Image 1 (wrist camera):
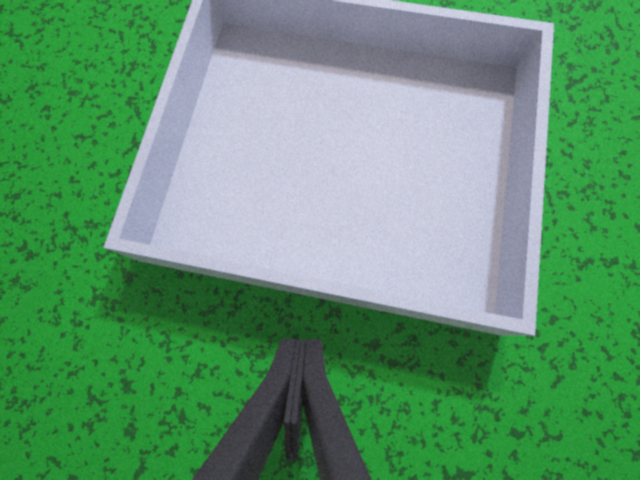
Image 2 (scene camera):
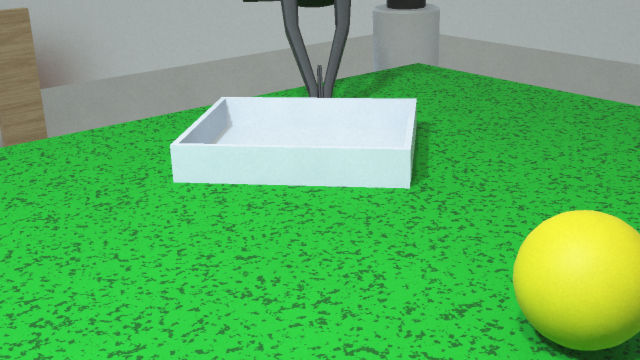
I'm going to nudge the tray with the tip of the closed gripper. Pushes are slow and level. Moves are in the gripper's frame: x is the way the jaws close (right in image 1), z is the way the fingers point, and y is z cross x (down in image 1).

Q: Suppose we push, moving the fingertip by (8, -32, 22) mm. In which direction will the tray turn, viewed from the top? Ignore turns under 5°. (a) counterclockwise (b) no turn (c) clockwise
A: b

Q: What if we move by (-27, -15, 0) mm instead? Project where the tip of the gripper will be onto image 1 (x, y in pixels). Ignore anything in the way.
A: (222, 316)
